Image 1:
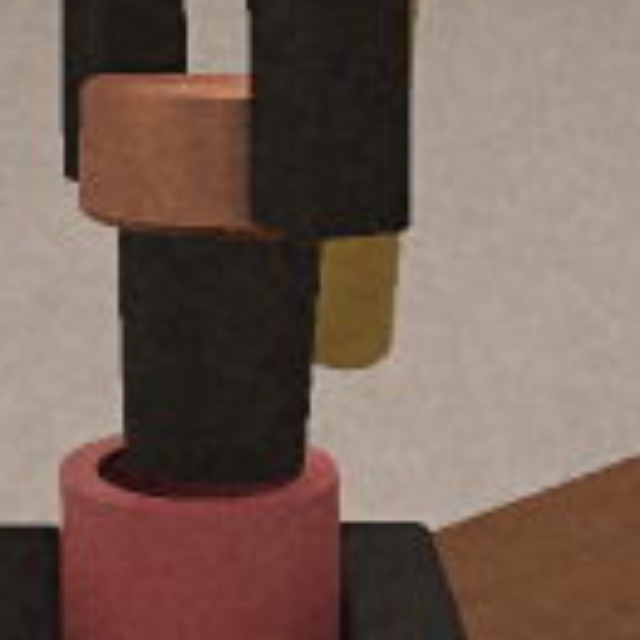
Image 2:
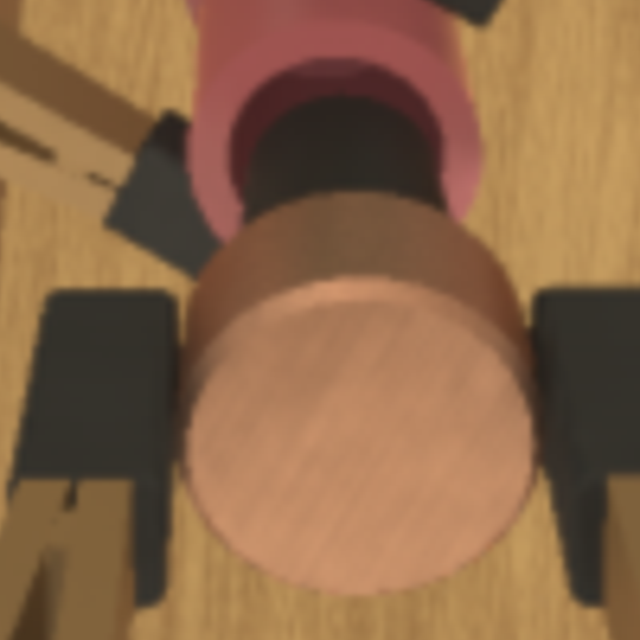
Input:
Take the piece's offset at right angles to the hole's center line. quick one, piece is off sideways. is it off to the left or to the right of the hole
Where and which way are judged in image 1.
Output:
to the right
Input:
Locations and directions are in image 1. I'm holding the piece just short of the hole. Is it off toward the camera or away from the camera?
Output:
It's off away from the camera.
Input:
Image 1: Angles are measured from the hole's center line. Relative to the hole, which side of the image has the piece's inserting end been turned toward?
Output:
Left
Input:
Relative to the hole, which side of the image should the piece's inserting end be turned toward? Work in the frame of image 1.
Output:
Right
